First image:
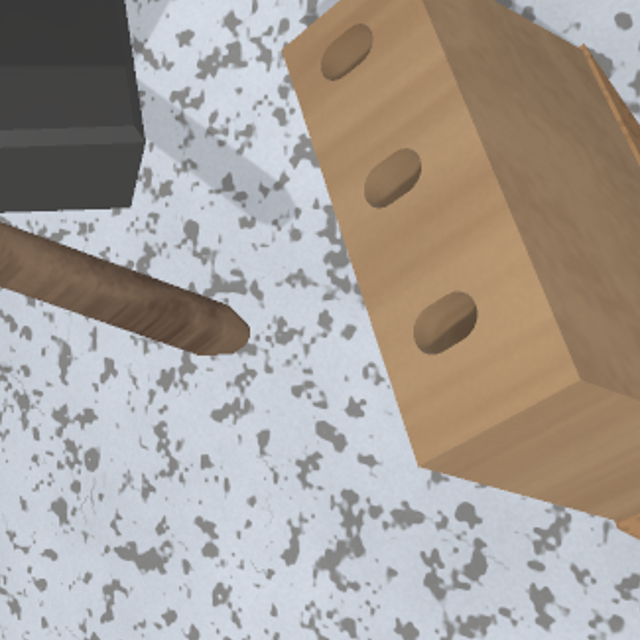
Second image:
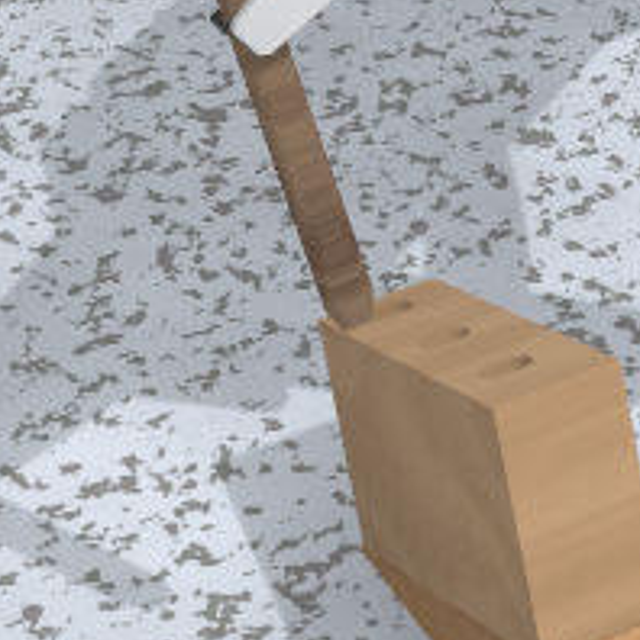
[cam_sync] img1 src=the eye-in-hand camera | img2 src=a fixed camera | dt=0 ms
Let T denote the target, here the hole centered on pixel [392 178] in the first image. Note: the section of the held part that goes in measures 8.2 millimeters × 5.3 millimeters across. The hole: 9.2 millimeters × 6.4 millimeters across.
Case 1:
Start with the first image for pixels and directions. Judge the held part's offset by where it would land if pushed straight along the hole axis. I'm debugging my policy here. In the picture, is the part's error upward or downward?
Downward
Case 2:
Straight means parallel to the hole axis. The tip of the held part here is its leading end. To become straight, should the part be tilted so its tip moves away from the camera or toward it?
It should be tilted so its tip moves away from the camera.
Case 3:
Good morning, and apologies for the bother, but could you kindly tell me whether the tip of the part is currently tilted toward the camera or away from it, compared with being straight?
Toward
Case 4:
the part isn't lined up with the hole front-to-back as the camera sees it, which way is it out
back, away from the camera
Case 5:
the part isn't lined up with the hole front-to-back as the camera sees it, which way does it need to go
forward, toward the camera
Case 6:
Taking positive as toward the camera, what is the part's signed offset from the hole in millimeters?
-2.0 mm
